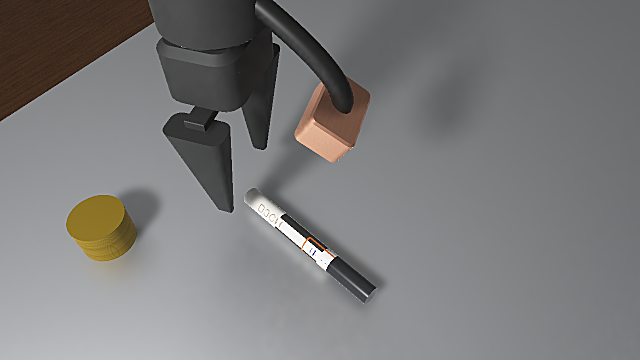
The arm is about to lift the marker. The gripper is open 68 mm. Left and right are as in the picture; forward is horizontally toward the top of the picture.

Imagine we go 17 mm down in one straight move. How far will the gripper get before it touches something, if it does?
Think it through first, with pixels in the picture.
Path of the gripper's tip: (244, 176) to (246, 188)
Height above the table: 30 mm to 13 mm
Nothing is in the way.
Answer: All the way
